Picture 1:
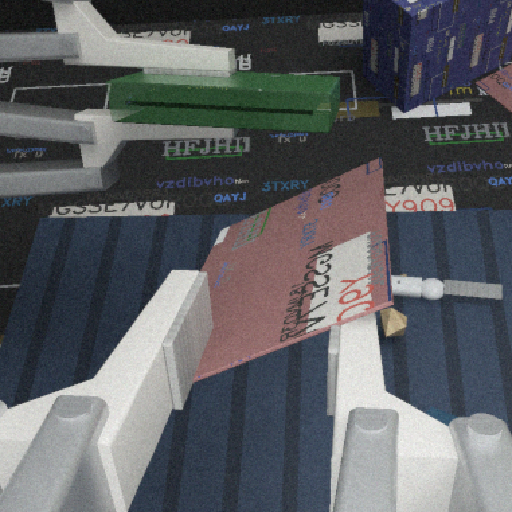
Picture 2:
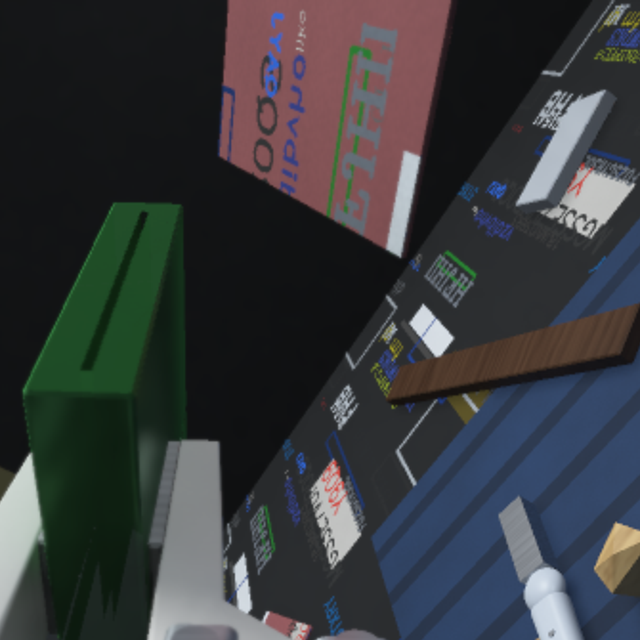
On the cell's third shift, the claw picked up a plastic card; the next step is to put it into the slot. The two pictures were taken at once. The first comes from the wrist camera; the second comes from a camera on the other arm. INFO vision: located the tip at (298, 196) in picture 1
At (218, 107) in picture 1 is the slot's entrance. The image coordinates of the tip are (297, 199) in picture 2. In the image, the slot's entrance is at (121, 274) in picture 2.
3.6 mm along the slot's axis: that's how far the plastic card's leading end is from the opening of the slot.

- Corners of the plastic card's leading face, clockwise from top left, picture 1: (225, 228), (376, 158), (377, 161), (227, 230)
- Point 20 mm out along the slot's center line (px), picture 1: (200, 119)
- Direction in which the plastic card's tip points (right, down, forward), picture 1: [0.02, -0.57, 0.82]
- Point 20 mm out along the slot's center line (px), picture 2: (111, 102)
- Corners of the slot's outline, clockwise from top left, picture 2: (140, 213), (148, 213), (93, 366), (81, 365)
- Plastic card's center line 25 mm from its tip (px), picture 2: (321, 2)
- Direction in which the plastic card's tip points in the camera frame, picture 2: [-0.10, 0.82, 0.56]
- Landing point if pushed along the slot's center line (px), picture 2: (296, 224)
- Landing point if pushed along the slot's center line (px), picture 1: (300, 192)
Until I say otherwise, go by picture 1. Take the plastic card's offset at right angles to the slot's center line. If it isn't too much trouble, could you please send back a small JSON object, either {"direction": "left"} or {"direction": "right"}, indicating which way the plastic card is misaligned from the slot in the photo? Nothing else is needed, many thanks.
{"direction": "right"}
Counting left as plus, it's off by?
-22.3 mm
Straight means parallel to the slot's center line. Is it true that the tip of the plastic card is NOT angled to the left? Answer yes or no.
no
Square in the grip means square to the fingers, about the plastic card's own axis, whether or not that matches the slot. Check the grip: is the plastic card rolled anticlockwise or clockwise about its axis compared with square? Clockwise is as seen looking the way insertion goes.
Anticlockwise
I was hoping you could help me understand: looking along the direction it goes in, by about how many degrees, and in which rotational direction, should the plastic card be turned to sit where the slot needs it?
27° clockwise
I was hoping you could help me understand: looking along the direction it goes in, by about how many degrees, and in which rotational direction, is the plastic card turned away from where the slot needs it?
27° counterclockwise
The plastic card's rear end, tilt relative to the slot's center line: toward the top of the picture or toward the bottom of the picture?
Down
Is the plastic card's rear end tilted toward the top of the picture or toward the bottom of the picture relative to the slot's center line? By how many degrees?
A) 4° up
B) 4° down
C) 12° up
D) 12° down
B
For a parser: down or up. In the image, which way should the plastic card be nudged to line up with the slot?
up
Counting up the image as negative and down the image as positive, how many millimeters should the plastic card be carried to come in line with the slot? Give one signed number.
-24.0 mm
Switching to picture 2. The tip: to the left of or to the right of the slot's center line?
Right
